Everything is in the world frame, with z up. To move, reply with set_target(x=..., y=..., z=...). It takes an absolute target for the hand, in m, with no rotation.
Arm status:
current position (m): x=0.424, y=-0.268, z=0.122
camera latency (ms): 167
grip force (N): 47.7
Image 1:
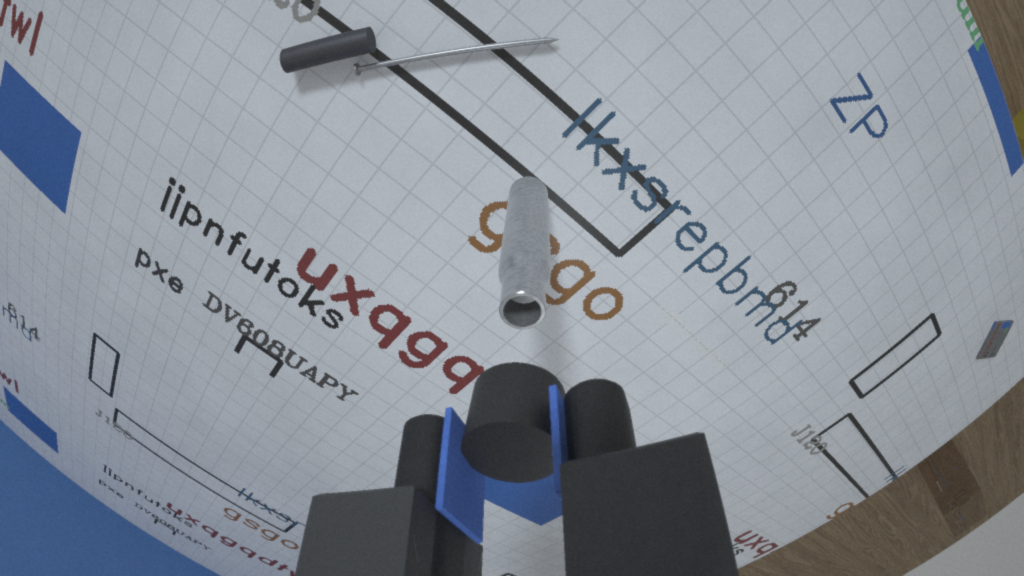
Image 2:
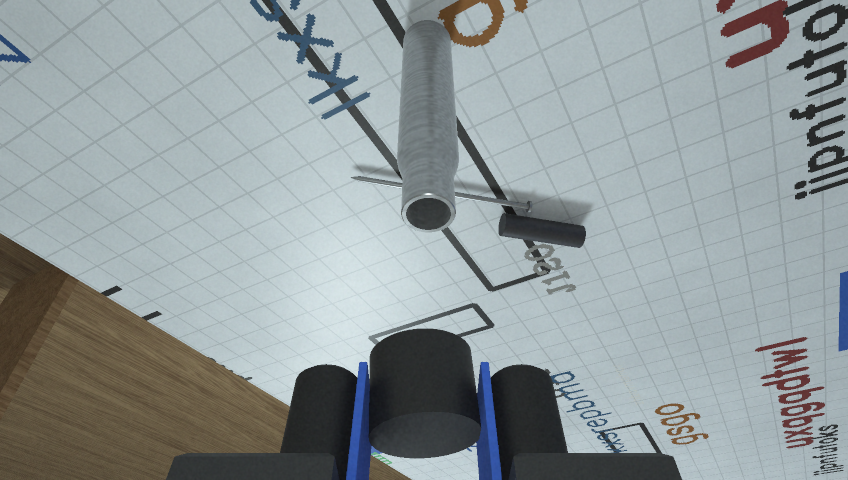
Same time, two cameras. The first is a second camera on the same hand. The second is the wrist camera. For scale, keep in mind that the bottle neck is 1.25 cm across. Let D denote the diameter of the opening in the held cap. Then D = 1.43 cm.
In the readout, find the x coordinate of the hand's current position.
0.424

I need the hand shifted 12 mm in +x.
set_target(x=0.436, y=-0.268, z=0.122)

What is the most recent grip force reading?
47.7 N
